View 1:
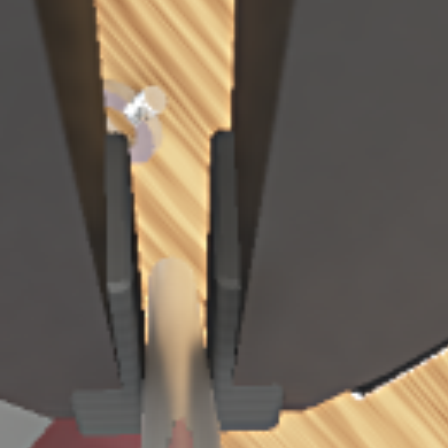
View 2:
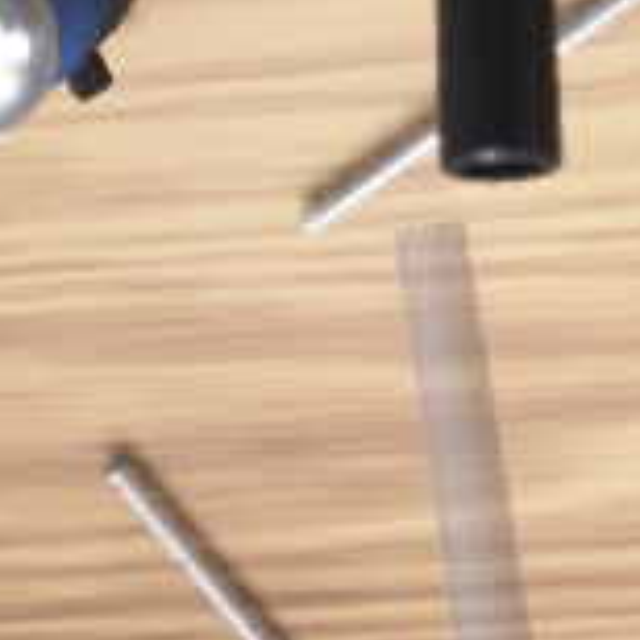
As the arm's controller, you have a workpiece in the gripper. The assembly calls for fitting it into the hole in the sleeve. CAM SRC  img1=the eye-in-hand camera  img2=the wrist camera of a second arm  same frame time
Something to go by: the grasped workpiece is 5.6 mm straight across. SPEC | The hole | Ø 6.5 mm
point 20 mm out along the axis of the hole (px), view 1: (48, 356)
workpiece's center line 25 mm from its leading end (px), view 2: (482, 566)
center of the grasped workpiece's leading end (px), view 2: (429, 228)
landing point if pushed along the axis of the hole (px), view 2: (429, 208)
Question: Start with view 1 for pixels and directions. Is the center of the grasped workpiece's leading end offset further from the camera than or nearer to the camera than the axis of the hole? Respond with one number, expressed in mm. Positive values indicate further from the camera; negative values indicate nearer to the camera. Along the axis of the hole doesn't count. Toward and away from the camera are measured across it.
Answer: -3.9
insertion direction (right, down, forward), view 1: [-0.03, -0.40, 0.91]
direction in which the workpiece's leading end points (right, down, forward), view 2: [-0.17, -0.95, 0.26]
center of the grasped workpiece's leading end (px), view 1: (171, 280)
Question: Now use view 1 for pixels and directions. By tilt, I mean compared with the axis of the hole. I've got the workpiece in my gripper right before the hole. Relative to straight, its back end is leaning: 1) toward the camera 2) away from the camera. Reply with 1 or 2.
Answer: 1
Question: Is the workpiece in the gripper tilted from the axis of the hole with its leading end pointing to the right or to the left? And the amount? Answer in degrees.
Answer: right, 1°
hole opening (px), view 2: (500, 170)
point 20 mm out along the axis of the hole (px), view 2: (510, 465)
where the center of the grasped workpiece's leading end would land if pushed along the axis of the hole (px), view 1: (171, 276)
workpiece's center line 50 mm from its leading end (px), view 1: (176, 369)
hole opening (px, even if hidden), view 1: (59, 296)
